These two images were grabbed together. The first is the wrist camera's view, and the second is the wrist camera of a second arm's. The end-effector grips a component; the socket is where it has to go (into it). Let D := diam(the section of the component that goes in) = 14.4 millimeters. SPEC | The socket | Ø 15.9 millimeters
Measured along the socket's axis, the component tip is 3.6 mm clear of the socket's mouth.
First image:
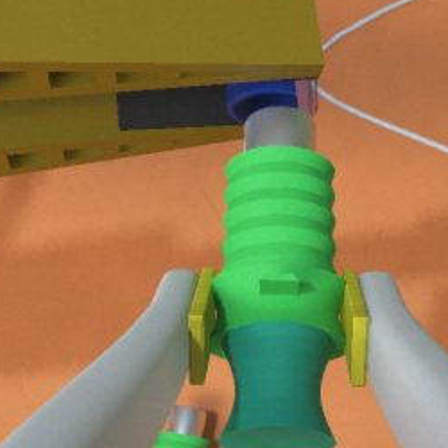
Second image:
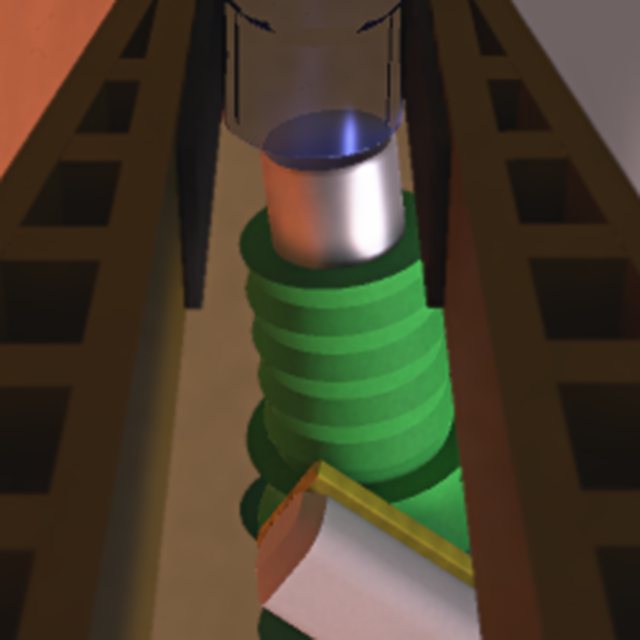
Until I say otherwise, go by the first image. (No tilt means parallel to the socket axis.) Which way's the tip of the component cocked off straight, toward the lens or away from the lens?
Away
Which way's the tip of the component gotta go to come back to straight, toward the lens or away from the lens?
Toward
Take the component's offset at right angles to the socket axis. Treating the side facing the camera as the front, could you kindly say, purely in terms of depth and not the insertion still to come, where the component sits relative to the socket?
In front of it
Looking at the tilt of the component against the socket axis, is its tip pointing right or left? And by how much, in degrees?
Right, 1°
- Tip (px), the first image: (280,124)
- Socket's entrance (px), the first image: (272,111)
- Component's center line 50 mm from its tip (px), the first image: (277,368)
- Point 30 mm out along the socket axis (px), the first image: (271,253)
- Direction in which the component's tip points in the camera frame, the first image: [0.01, -0.91, 0.40]
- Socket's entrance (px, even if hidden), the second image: (311,115)
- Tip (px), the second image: (327,139)
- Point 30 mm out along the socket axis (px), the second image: (307,360)
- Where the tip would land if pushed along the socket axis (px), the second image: (327,108)
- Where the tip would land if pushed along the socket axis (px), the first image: (280,108)
